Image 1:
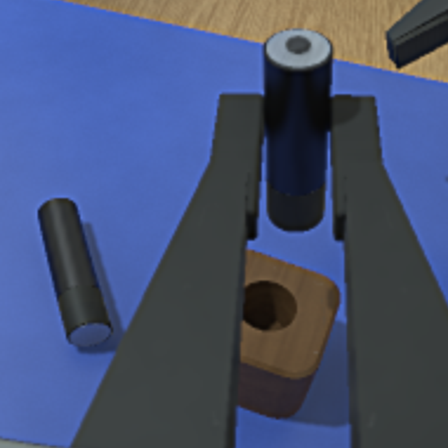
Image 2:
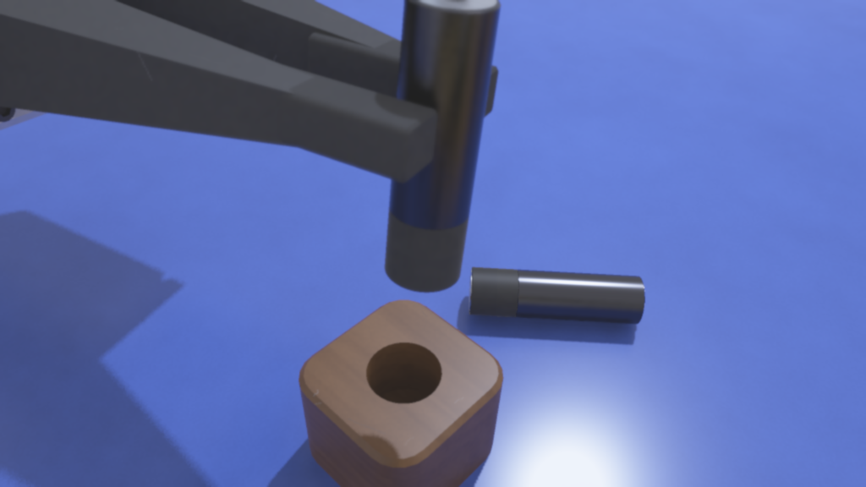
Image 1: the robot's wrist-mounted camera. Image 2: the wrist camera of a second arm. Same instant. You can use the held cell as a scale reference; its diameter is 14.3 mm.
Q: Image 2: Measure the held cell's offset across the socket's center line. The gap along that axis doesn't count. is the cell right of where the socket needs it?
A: yes
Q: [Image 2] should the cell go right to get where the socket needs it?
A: no
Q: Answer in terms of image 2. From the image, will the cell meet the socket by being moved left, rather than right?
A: Yes
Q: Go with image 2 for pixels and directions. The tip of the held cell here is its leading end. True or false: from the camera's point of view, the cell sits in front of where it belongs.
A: True
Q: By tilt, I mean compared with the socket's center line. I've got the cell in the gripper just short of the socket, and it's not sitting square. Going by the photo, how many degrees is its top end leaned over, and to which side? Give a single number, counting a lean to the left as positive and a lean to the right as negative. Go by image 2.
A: -4°
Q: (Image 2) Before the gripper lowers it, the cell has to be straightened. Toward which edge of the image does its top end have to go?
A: Left
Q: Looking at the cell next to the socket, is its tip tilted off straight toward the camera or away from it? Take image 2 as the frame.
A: Its tip is tilted off toward the camera.
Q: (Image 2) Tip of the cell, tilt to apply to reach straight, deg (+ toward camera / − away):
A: -8°
